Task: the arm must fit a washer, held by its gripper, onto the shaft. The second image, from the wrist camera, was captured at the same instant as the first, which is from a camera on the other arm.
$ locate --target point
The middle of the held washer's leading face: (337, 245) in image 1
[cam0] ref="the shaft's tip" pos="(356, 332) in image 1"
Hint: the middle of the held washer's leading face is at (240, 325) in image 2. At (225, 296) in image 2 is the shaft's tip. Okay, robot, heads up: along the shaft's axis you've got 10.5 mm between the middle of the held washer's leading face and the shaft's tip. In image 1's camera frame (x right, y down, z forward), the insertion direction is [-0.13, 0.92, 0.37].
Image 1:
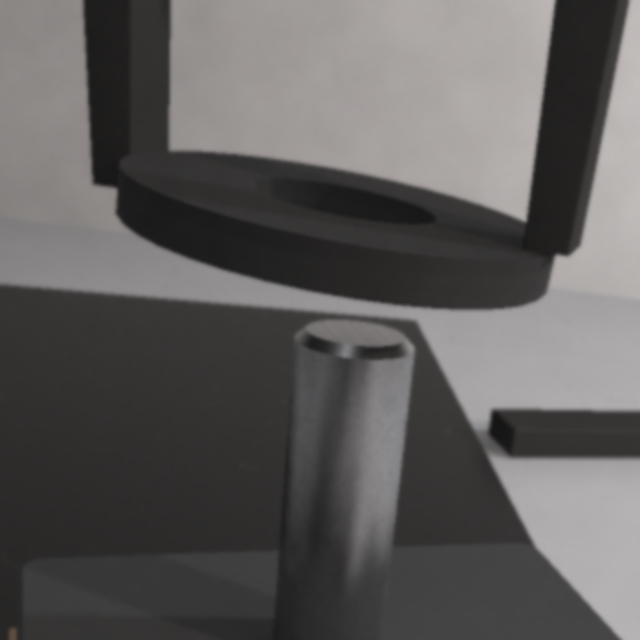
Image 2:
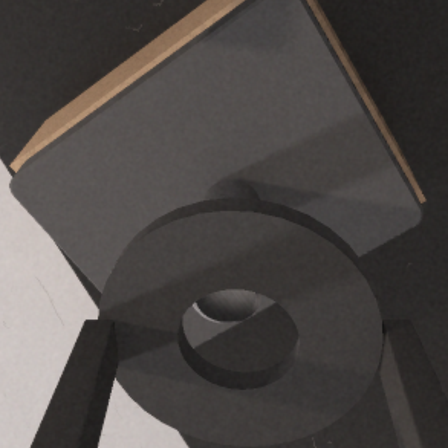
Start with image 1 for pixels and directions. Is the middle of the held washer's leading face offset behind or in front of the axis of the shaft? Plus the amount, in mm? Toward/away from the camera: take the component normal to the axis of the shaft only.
Behind, 1 mm

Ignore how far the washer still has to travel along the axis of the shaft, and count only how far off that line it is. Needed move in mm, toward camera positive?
1 mm

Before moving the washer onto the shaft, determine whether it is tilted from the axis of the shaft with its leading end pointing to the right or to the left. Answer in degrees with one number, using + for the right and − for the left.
-4

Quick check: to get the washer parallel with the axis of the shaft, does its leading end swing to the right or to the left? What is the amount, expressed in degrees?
Right, 4°

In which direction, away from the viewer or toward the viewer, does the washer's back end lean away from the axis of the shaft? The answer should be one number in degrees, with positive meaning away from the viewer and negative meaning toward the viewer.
-1

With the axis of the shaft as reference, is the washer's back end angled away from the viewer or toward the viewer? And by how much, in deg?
Toward, 1°
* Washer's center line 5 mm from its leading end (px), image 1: (344, 205)
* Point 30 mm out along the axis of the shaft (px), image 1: (379, 85)
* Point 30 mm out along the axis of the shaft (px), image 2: (218, 388)
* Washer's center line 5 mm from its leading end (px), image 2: (238, 340)
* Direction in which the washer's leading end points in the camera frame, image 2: [0.09, -0.56, 0.82]
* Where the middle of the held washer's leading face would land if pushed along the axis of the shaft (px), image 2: (241, 297)
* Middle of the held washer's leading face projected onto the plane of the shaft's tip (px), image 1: (330, 327)
